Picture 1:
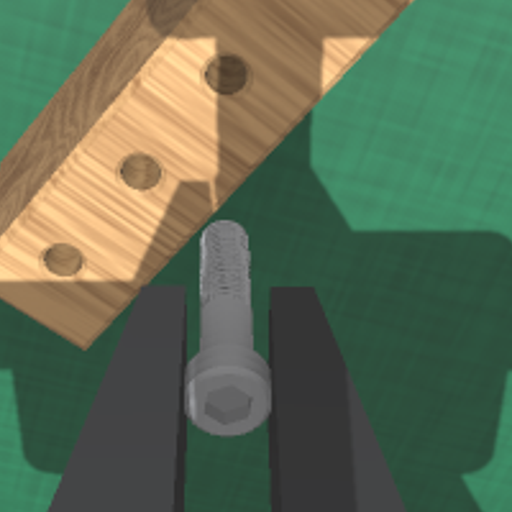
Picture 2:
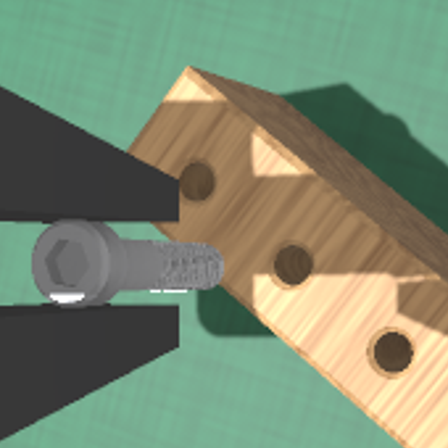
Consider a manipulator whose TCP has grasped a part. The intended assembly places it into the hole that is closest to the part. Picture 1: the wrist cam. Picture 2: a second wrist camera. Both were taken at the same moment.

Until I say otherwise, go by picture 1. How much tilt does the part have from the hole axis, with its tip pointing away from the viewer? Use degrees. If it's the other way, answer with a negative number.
1
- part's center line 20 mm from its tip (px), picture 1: x=226, y=333
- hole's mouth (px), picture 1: x=226, y=78
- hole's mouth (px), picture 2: x=290, y=265
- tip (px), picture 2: x=204, y=266
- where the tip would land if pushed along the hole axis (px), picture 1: x=225, y=98
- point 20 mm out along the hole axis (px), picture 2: x=240, y=265

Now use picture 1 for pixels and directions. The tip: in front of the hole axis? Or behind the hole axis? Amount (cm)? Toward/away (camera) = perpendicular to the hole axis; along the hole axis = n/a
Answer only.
0.33 cm behind
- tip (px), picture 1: x=224, y=239
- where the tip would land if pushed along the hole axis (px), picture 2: x=311, y=266
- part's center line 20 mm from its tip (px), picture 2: x=127, y=264
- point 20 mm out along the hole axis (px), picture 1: x=226, y=142
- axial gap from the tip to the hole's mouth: 3.94 cm

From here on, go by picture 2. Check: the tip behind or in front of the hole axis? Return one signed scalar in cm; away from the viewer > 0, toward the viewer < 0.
-0.33

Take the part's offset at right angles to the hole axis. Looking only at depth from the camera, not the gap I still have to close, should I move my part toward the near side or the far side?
Toward the far side.
